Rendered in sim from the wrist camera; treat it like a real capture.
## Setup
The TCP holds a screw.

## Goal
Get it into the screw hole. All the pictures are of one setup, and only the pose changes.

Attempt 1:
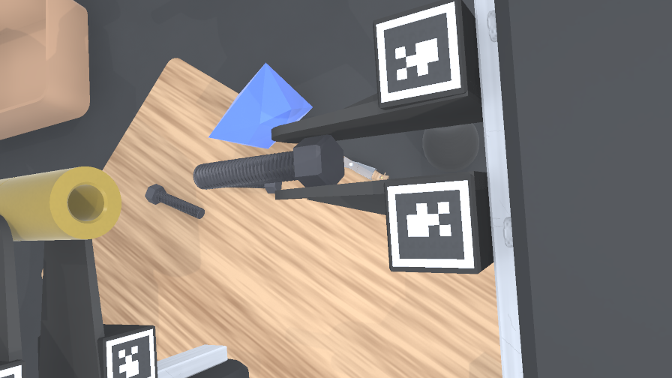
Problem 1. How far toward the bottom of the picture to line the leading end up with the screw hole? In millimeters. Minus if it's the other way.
4
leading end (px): [202, 176]

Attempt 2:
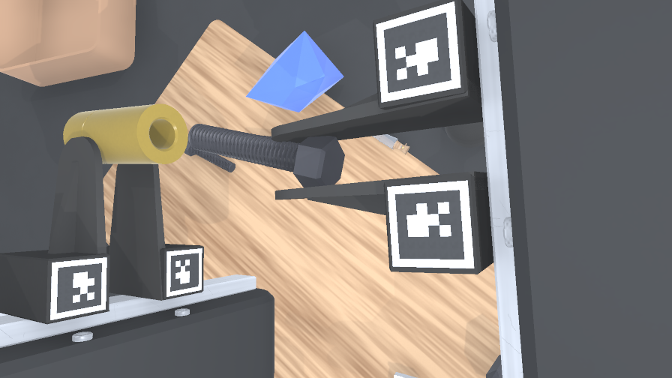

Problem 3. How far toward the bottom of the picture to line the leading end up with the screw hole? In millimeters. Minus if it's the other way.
-1
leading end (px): [197, 136]

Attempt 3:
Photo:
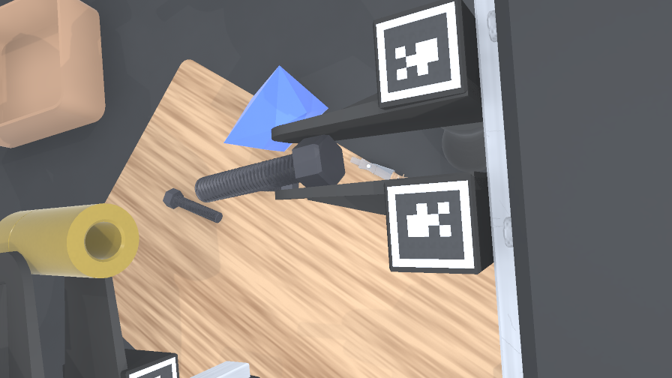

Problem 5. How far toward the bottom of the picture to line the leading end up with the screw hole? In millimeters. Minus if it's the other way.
12
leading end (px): [204, 190]
